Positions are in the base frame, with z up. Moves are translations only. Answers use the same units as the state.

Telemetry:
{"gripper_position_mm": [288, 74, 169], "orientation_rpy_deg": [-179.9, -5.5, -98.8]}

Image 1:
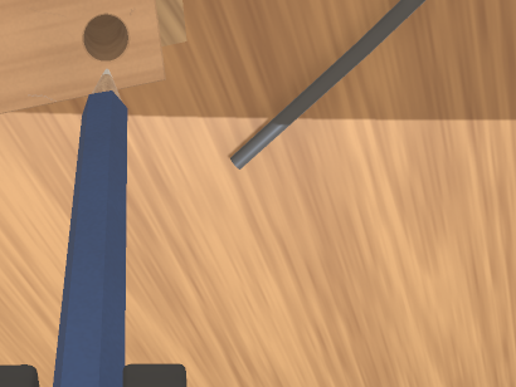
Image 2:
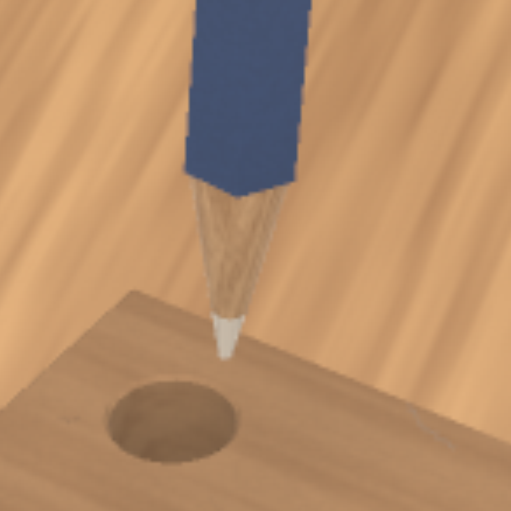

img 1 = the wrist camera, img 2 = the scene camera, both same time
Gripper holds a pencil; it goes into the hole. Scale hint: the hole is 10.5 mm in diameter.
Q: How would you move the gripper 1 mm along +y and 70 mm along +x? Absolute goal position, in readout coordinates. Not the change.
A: [358, 75, 169]
